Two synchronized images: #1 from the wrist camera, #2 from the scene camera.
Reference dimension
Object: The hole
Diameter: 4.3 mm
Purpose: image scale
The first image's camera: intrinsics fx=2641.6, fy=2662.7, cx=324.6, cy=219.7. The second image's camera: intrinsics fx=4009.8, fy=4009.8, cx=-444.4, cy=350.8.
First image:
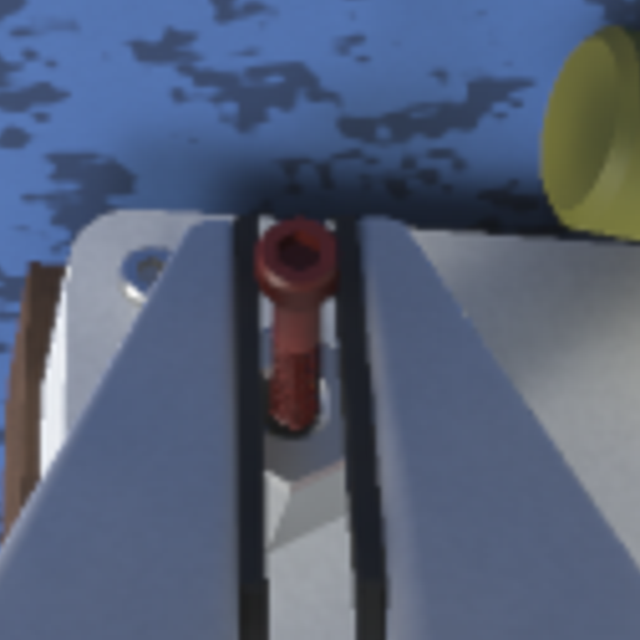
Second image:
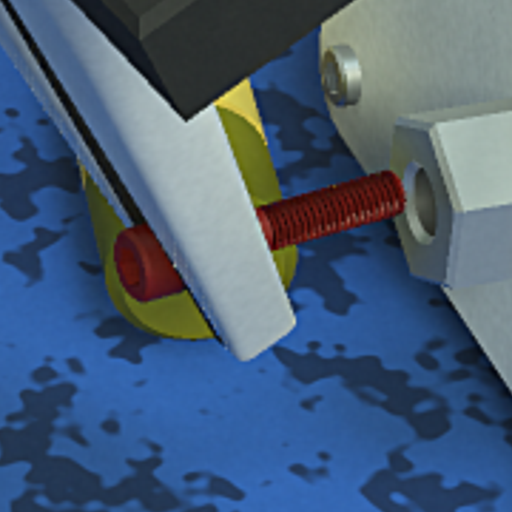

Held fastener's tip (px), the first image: [295, 405]
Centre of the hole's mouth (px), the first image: [288, 402]
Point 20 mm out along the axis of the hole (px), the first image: [351, 233]
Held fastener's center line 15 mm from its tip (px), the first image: [298, 282]
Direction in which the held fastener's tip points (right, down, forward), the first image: [-0.02, 0.51, 0.86]
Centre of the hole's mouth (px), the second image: [419, 203]
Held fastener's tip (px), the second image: [394, 192]
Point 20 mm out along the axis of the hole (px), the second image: [111, 256]
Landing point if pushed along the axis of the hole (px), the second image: [420, 187]
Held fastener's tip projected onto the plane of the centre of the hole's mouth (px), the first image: [290, 419]
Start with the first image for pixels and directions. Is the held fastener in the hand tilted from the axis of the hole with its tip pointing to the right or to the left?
Right
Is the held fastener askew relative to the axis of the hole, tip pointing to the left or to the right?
Right
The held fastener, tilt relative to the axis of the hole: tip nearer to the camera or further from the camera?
Further
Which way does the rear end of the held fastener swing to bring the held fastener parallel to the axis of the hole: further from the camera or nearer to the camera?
Further
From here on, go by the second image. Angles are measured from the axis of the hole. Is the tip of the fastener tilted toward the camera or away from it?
away
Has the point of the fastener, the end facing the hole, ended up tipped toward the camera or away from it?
Away from it
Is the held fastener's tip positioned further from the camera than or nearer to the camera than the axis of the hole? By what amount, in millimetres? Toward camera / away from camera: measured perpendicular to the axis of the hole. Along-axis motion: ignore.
Nearer, 0.7 mm
